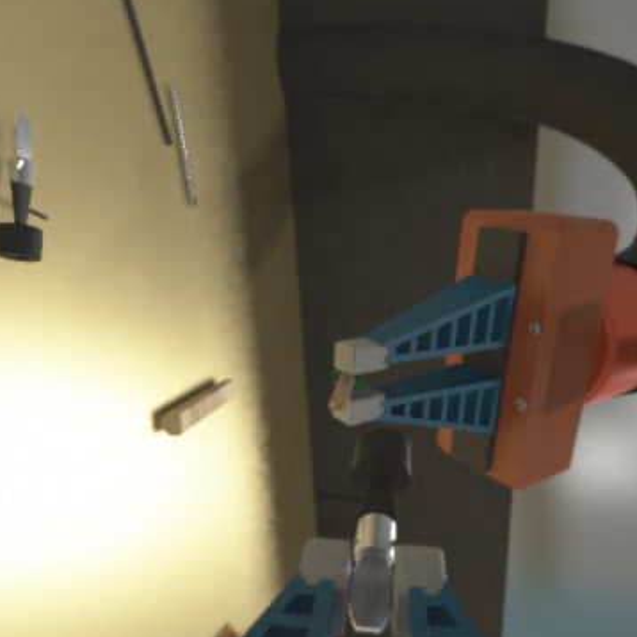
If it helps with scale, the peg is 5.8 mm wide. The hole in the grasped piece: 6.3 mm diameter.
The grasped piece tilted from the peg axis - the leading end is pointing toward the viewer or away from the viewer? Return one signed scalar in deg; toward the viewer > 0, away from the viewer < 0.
15

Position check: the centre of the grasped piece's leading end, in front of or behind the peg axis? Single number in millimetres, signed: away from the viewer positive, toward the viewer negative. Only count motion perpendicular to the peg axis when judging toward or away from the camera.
-3.9

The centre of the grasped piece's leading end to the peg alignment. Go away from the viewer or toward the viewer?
Away

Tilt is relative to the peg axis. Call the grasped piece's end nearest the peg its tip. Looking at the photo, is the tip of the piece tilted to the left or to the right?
To the left.

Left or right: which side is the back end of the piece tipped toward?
Right

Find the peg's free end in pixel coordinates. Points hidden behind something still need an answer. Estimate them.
(337, 406)

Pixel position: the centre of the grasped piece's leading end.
(383, 448)

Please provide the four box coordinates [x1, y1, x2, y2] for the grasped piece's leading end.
[356, 426, 410, 468]

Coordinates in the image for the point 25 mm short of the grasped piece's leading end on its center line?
(377, 515)

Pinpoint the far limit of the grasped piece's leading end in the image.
(377, 467)

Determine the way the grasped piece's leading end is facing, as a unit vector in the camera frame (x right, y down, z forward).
[0.09, -0.58, 0.81]

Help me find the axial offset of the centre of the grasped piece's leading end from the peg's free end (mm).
30.8

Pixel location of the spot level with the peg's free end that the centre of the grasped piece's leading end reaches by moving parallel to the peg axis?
(388, 407)
